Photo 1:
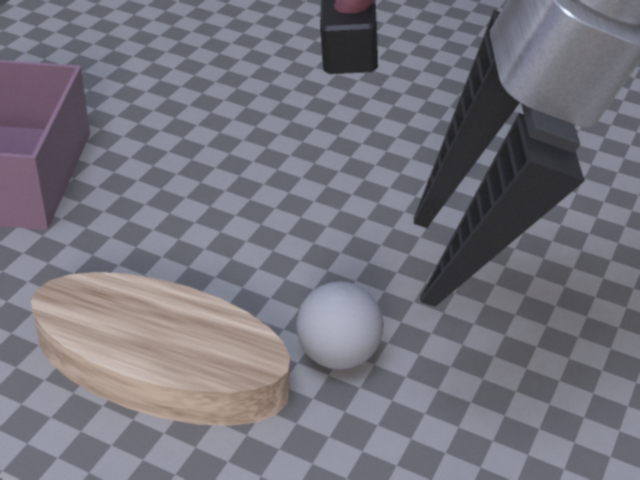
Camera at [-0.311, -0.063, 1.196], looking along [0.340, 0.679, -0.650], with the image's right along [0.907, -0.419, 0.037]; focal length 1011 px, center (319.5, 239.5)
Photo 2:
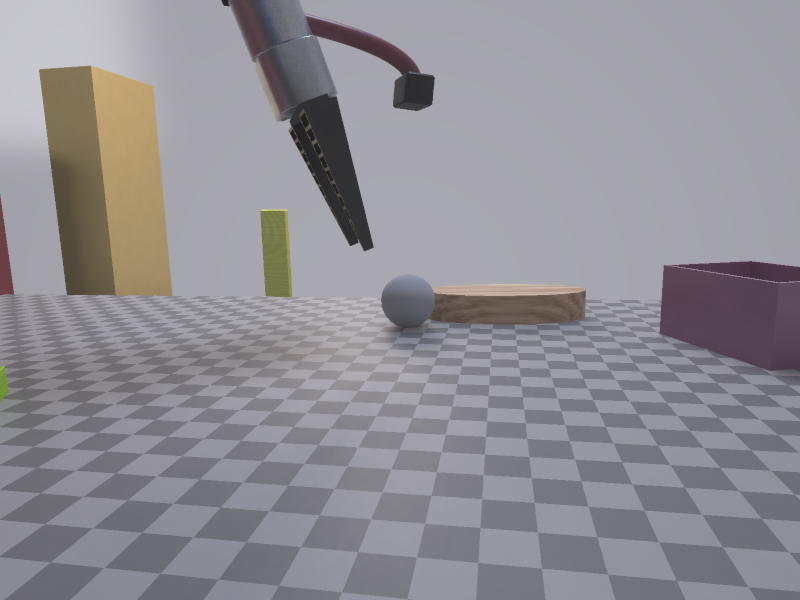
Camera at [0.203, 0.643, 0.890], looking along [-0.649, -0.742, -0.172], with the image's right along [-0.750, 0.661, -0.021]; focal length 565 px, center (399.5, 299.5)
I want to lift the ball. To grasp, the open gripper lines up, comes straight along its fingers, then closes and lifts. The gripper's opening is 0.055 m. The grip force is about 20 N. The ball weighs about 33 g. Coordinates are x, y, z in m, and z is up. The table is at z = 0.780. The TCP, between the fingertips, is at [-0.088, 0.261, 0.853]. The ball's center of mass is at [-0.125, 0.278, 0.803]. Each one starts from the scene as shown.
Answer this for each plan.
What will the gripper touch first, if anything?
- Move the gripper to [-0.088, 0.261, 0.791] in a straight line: Nothing
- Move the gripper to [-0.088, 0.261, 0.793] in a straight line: Nothing
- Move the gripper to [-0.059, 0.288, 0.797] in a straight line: Nothing
